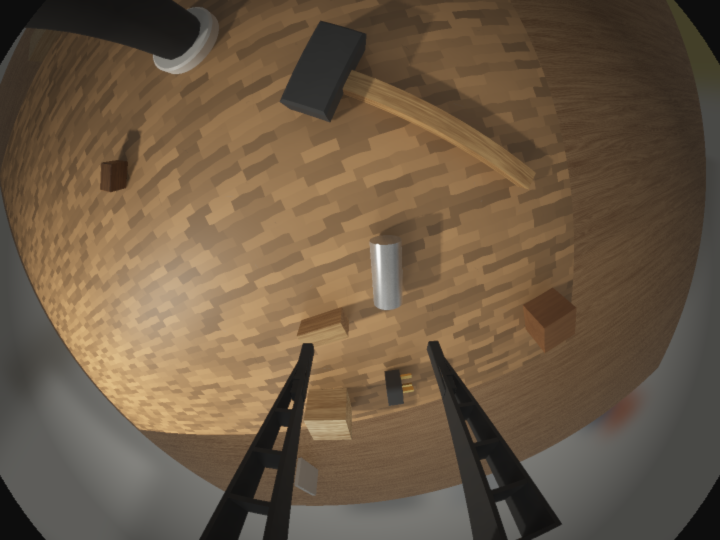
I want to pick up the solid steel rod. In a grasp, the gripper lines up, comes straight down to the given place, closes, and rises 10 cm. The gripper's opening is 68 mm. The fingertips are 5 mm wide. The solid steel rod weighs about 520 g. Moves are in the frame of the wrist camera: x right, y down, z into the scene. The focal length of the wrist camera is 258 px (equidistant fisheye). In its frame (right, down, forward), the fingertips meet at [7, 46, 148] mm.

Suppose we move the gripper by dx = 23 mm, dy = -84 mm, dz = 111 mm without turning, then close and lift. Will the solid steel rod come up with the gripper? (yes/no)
no

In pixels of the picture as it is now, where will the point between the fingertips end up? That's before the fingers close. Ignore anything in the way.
[388, 232]

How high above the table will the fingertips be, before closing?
22 mm

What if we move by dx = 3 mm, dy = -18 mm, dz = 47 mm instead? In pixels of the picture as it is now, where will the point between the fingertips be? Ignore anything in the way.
[373, 306]

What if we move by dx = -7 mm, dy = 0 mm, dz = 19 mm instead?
[359, 339]

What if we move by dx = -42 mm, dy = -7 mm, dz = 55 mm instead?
[315, 318]

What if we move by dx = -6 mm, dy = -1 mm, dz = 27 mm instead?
[361, 335]

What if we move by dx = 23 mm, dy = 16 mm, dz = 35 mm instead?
[399, 353]

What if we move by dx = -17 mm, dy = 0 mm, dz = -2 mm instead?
[342, 348]

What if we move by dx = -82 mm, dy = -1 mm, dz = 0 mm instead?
[242, 340]

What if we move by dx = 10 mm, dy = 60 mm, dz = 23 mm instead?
[382, 412]
